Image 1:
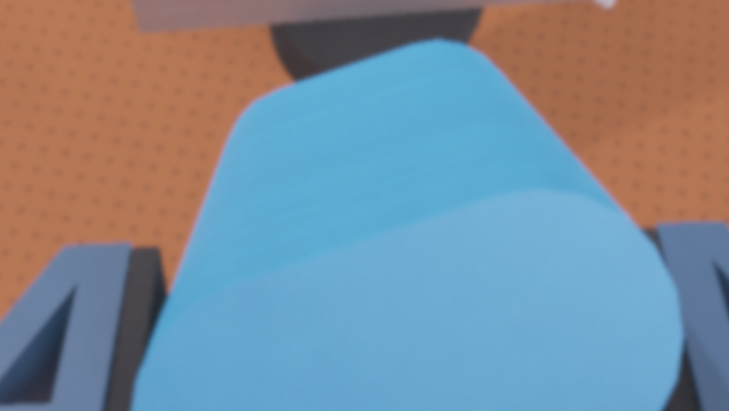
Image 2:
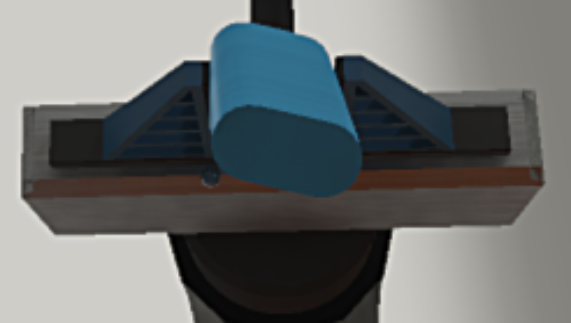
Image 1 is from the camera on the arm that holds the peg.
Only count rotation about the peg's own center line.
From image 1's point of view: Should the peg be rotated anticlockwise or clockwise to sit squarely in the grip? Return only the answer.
clockwise
